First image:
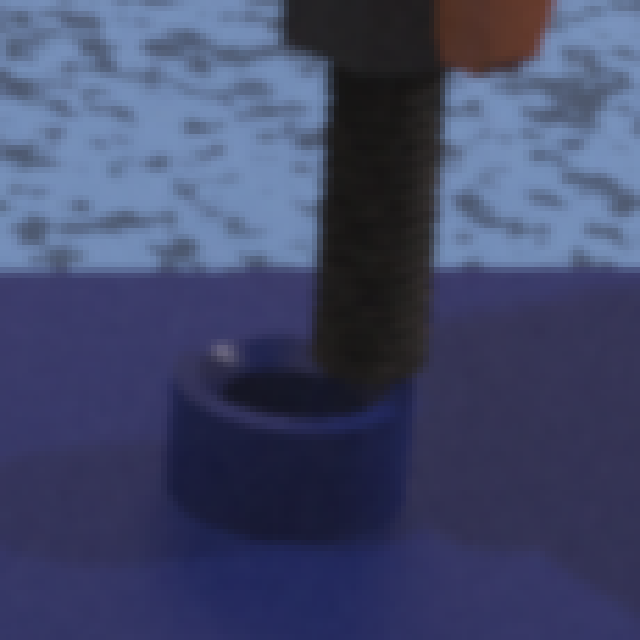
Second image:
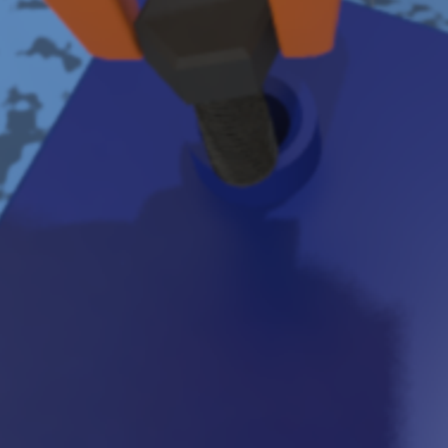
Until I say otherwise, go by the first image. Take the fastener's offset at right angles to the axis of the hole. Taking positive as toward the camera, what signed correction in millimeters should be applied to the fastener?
+3.9 mm
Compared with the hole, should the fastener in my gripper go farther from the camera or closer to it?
It should go closer to the camera.
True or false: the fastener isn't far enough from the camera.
False
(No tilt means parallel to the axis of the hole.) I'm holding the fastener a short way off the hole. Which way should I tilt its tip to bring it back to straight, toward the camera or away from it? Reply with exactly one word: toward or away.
toward
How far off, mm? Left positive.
-5.8 mm
